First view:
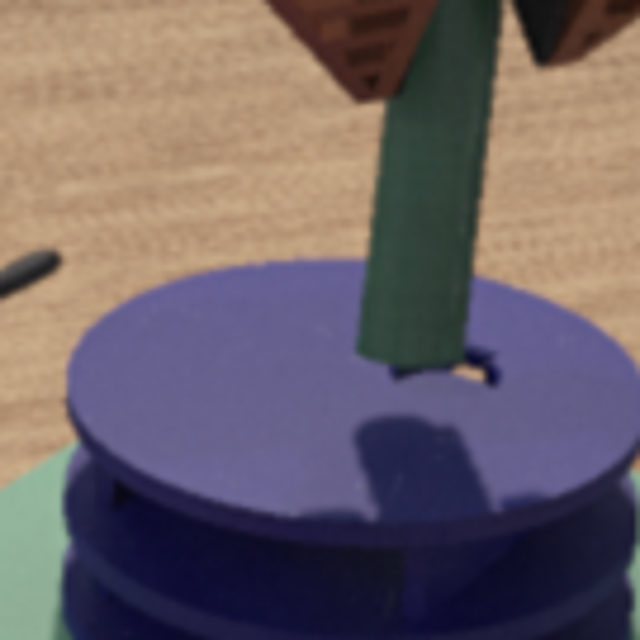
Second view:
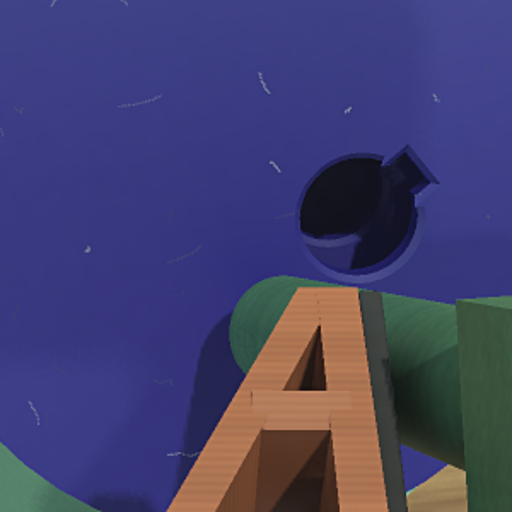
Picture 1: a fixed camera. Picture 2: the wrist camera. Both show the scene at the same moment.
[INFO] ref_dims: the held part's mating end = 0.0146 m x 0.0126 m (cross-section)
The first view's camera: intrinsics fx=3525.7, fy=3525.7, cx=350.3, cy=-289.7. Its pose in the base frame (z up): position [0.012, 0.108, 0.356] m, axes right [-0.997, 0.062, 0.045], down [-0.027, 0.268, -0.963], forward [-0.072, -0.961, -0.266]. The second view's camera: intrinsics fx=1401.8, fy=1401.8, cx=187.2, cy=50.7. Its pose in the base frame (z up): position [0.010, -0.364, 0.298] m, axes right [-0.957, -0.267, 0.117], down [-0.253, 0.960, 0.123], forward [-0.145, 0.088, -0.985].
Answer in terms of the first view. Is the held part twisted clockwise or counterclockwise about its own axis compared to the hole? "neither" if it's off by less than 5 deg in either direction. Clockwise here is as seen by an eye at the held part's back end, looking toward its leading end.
clockwise

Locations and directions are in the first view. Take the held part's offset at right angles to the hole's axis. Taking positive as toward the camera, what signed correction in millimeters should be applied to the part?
-13.9 mm

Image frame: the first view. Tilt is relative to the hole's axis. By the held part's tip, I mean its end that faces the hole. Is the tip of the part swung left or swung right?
It's swung left.

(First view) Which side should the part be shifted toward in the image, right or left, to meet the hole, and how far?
Right, 6.1 mm

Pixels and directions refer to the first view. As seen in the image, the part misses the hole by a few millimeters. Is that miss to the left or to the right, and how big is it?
To the left, 6.1 mm

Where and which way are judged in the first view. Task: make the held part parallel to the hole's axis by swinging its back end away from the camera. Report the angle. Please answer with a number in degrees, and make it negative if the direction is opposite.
-14.8
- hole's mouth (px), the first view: (445, 372)
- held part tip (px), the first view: (401, 357)
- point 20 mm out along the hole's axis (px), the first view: (453, 239)
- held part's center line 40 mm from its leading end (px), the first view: (436, 61)
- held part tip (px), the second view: (282, 332)
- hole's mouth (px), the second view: (360, 218)
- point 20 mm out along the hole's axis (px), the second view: (406, 264)
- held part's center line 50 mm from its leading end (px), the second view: (492, 394)
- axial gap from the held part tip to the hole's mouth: 8.6 mm
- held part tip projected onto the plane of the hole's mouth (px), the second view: (269, 309)
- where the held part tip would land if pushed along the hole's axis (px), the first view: (398, 416)

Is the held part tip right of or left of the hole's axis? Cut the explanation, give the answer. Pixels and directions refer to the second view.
left

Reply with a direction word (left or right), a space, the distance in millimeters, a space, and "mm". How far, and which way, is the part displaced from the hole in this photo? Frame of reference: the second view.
left 10.9 mm

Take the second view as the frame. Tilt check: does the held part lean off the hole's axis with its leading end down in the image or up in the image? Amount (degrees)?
down, 12.4 deg

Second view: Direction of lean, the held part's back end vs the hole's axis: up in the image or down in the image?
up
